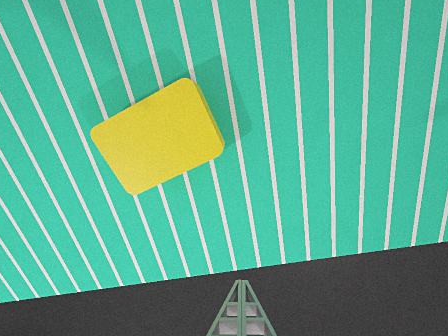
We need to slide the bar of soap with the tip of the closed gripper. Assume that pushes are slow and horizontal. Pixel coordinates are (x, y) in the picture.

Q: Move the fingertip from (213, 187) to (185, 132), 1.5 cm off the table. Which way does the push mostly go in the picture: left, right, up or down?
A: up

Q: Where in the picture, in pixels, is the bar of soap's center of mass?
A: (162, 140)

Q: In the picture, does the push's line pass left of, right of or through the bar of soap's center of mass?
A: Right of it

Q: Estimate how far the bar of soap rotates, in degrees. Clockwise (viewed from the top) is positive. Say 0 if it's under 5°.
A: -24
